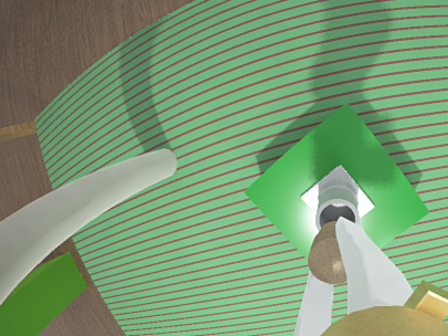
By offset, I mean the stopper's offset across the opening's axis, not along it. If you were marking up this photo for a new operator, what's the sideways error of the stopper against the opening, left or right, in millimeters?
Left, 1.9 mm
